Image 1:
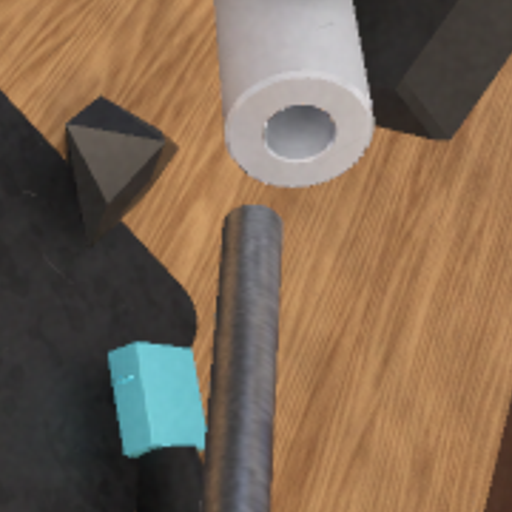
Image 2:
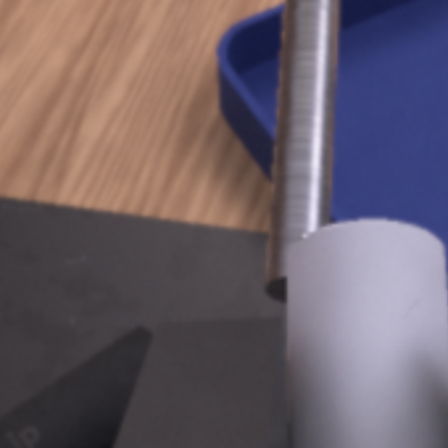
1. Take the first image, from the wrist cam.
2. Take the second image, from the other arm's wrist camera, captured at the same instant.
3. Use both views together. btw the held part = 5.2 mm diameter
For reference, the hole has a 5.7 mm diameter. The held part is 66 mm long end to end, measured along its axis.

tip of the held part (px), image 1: x=253, y=226
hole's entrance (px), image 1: x=299, y=134
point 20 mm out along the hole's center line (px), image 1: x=322, y=312
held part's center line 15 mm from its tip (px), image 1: x=244, y=356
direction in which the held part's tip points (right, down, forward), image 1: [0.07, -0.75, 0.66]
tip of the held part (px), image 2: x=296, y=290
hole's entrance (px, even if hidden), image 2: x=365, y=251
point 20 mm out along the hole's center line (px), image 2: x=354, y=33
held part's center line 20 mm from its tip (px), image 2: x=307, y=93
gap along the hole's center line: 0.4 mm
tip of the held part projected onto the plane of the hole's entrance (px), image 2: x=296, y=295
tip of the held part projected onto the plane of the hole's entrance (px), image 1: x=252, y=223
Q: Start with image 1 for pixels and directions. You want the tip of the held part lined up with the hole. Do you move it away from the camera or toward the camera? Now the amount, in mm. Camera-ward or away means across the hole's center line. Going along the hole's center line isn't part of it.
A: toward, 9.3 mm
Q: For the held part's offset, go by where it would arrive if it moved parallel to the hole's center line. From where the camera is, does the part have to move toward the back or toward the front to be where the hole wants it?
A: front
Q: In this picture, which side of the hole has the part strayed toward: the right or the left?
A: It has strayed toward the left.
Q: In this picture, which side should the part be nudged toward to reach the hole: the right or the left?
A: It should be nudged toward the right.
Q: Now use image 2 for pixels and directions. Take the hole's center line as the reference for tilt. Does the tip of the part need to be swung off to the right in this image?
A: Yes.
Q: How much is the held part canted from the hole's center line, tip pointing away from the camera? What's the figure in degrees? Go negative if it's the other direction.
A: -5
